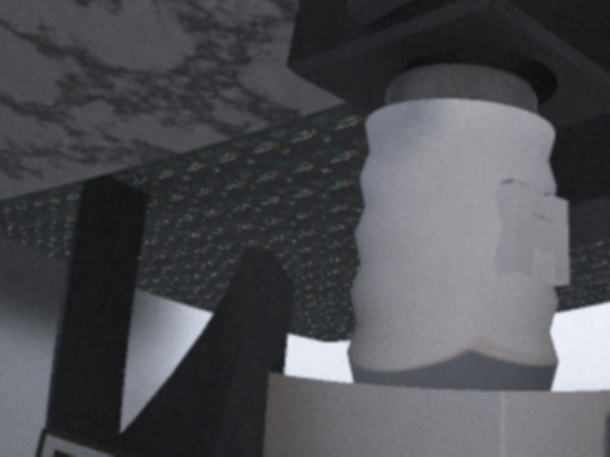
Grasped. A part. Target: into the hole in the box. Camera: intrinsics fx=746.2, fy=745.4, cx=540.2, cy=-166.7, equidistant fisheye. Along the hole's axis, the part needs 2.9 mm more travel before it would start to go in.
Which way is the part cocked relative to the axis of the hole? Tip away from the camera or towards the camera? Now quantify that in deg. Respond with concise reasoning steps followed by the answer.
If it were straight, the part would be seen about 65° from end-on
It's seen about 67° from end-on
Its tail end leans 67 - 65 = 2° away from the camera, so its tip points towards the camera
Answer: 2° towards

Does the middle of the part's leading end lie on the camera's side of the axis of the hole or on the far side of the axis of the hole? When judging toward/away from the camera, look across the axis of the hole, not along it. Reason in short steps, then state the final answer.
Tip at [461, 93], hole at [479, 85]
Gap along the axis ≈ 2.9 mm
Pushed straight in, it lands at [462, 78]
Its miss has a component of 5.4 px towards the camera
Scale that way ≈ 2.55 px/mm
Offset = 5.4 / 2.55 = 2.1 mm
Answer: Camera's side

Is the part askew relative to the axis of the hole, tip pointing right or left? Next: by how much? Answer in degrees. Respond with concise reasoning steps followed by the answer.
Tip at [461, 93]
50 mm back along its center line: [452, 394]
If it were straight, that would be at [451, 394]
The difference has a component of 0.8 px right
At about 7.07 px/mm, that's 0.8 / 7.07 = 0.1 mm
Its tail end leans asin(0.1 / 50) = 0° that way
Answer: 0°

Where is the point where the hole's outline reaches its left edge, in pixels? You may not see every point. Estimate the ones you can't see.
[401, 80]

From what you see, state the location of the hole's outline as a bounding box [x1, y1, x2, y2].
[401, 47, 557, 116]

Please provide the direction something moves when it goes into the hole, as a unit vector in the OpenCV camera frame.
[-0.01, -0.70, 0.71]

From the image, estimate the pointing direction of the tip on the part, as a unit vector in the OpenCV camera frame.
[-0.01, -0.73, 0.68]
